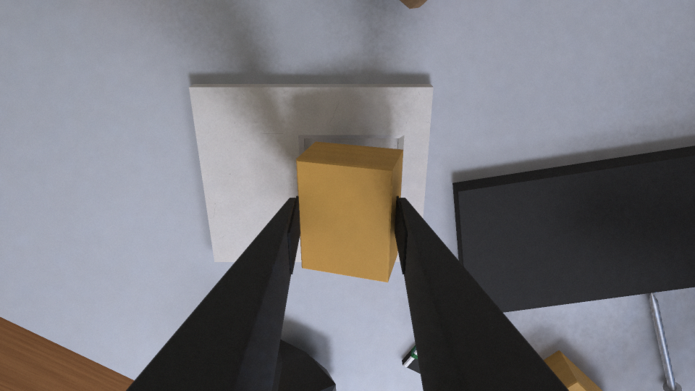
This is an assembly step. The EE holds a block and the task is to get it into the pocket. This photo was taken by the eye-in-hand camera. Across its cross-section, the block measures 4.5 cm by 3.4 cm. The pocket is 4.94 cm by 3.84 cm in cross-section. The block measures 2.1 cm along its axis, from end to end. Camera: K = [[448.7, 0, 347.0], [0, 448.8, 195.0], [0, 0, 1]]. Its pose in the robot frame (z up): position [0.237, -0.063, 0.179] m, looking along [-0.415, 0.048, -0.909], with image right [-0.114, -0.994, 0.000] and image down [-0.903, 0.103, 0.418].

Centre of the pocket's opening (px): (351, 195)
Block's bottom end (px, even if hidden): (358, 199)
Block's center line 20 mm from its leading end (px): (343, 222)
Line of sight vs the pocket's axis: 25°
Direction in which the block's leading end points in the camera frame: [0.28, -0.41, 0.87]
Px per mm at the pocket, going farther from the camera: 2.1
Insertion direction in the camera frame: [0.00, -0.42, 0.91]
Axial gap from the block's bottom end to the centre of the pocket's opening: 12.0 mm
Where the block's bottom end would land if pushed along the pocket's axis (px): (357, 187)
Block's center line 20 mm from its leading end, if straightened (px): (359, 222)
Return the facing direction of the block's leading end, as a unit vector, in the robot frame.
[-0.02, -0.28, -0.96]
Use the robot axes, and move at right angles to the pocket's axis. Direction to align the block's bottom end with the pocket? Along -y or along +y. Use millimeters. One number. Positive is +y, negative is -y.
3.1
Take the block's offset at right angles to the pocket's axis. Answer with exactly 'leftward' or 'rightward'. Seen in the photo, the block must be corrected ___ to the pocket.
leftward
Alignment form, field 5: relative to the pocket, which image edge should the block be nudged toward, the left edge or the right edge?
Left edge
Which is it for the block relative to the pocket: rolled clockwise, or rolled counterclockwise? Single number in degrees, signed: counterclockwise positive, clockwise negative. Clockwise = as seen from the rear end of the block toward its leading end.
0
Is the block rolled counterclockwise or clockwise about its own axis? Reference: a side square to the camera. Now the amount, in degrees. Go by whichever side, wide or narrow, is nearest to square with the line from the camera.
Counterclockwise, 28°
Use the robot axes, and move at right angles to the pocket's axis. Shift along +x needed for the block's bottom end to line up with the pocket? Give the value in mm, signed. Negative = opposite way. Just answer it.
-3.6
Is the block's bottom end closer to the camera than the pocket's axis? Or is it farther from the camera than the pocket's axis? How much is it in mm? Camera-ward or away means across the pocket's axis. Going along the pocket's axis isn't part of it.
Closer, 3.9 mm
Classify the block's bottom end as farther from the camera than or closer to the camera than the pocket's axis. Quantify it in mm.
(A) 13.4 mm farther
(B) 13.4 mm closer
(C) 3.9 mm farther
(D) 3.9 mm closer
D
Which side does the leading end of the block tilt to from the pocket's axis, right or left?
Right
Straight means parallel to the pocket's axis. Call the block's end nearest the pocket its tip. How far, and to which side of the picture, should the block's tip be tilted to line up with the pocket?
16° to the left
